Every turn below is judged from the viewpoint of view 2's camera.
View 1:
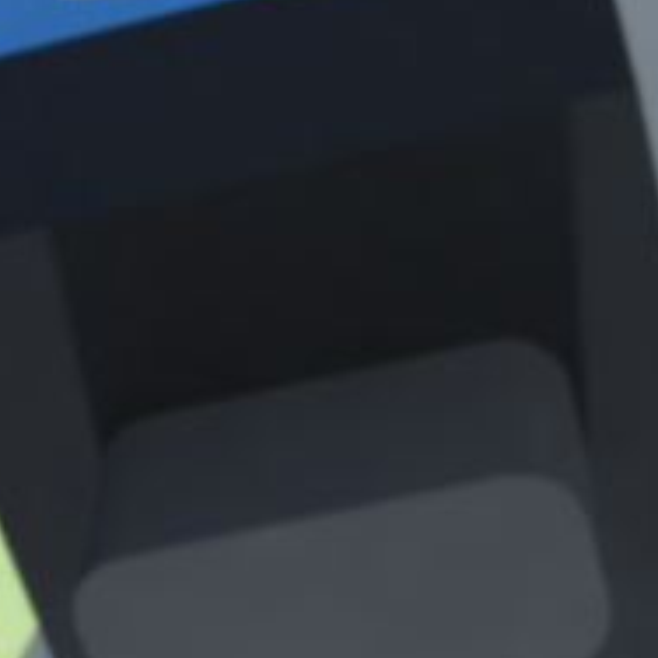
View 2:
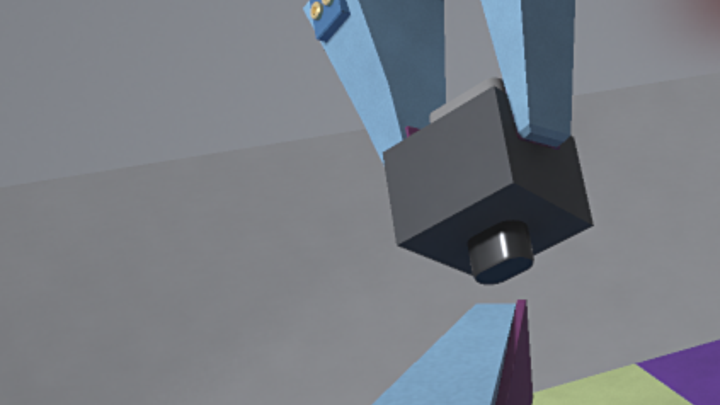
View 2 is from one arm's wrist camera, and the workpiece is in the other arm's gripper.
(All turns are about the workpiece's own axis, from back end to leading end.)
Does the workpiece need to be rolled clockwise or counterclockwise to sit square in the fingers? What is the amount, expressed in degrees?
Counterclockwise, 15°
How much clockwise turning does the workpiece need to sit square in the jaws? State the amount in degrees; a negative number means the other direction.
-15
